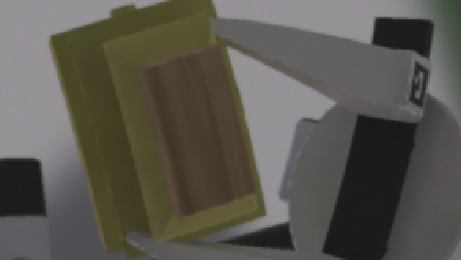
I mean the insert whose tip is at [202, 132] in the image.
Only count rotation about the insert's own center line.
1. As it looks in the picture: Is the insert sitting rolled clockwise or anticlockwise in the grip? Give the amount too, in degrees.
31° anticlockwise
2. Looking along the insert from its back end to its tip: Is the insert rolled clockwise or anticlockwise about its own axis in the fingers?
clockwise
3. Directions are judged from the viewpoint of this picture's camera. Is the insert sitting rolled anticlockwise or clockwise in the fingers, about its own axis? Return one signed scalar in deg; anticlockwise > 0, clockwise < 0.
31
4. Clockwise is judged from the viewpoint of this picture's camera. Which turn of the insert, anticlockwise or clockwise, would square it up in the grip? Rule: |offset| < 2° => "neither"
clockwise
